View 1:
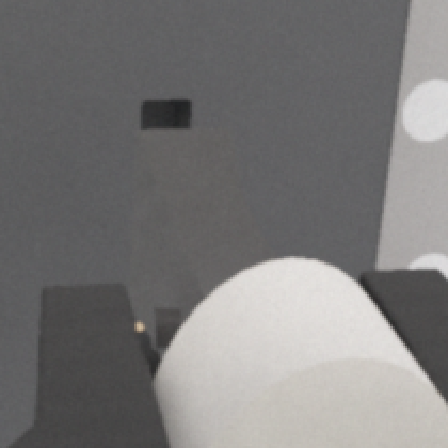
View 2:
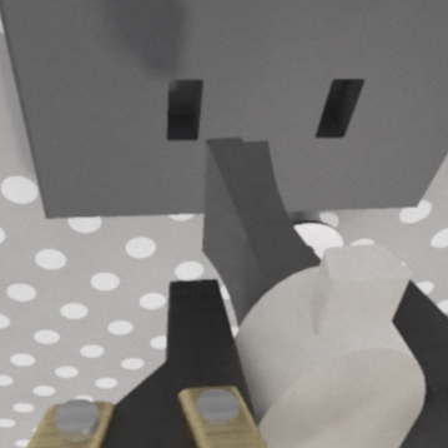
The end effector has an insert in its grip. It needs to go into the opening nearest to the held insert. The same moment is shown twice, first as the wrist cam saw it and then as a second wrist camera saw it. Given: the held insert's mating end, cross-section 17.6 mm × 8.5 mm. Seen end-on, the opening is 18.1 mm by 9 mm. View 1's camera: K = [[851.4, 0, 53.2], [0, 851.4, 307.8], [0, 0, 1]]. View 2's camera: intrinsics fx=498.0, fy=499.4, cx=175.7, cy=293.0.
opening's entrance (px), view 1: [165, 152]
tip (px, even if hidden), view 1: [162, 187]
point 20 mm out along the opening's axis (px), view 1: [193, 175]
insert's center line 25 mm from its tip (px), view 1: [194, 267]
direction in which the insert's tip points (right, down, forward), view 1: [-0.05, -0.51, 0.86]
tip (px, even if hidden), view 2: [220, 171]
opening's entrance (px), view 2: [184, 111]
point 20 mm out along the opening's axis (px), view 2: [192, 159]
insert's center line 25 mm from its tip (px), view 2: [246, 233]
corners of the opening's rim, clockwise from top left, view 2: [168, 79], [203, 79], [198, 140], [166, 141]
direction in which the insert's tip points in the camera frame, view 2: [-0.14, -0.67, 0.73]
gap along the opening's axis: 25.3 mm
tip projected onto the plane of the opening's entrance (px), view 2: [206, 109]
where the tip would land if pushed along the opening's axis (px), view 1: [130, 155]

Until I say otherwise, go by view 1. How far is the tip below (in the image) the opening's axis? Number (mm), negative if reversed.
0.6

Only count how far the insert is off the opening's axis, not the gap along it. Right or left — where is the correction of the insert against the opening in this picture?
Right

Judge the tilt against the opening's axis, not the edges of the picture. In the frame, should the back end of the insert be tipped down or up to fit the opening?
up

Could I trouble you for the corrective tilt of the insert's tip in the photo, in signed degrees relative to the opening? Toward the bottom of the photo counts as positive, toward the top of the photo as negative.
+10°

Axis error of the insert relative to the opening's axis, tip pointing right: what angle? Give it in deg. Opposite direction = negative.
3

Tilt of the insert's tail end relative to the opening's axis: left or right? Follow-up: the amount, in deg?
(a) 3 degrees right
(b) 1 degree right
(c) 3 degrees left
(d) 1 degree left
c

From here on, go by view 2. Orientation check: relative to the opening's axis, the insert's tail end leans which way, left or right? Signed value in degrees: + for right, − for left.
5

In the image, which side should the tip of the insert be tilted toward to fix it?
Right
